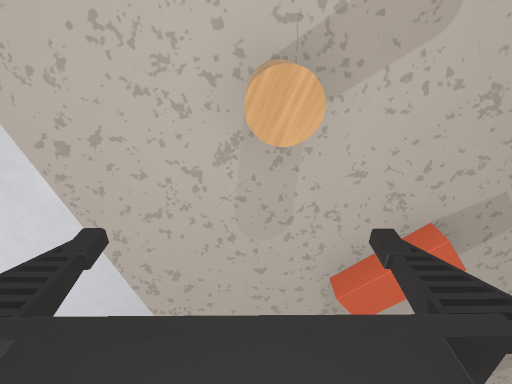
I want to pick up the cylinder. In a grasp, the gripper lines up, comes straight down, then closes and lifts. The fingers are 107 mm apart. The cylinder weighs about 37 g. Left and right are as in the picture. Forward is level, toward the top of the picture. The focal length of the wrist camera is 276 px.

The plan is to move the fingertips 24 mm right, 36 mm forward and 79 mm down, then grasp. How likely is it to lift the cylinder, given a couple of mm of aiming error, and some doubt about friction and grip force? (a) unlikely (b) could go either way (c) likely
c
